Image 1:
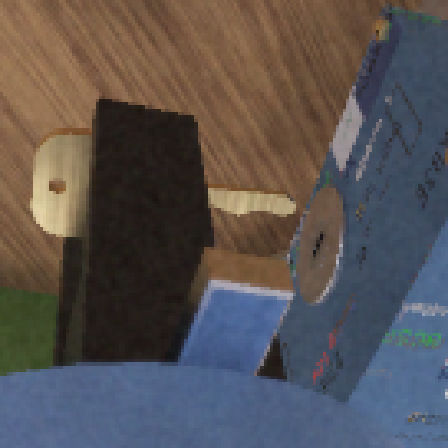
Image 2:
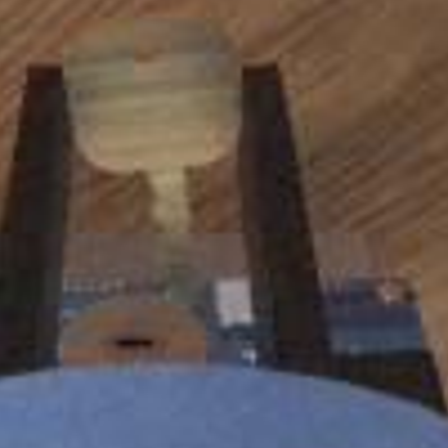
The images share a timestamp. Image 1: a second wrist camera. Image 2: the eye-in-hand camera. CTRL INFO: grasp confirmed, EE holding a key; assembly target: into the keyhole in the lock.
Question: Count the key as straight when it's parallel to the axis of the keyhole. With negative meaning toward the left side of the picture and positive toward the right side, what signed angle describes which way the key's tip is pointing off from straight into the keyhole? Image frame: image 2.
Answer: +5°

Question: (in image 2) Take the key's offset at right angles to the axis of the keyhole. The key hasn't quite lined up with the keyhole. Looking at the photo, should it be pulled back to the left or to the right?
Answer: It should be pulled back to the left.
